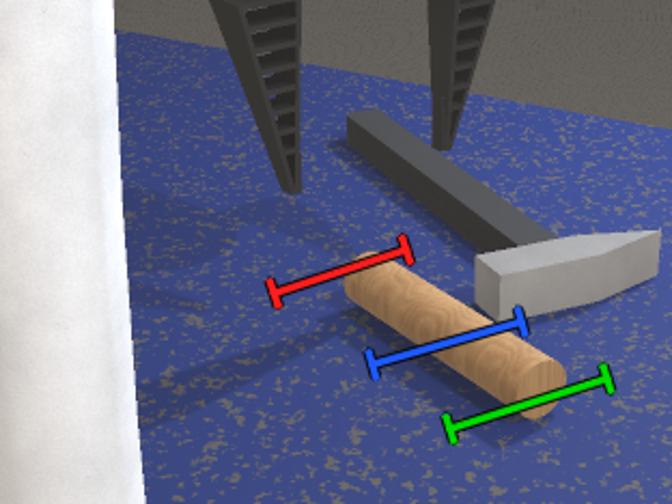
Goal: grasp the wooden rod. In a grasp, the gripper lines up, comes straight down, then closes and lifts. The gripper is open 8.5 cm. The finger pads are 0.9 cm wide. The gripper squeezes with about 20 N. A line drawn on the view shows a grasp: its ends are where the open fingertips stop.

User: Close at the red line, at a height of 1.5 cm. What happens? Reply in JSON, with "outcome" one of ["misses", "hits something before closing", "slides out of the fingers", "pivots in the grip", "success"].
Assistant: {"outcome": "misses"}
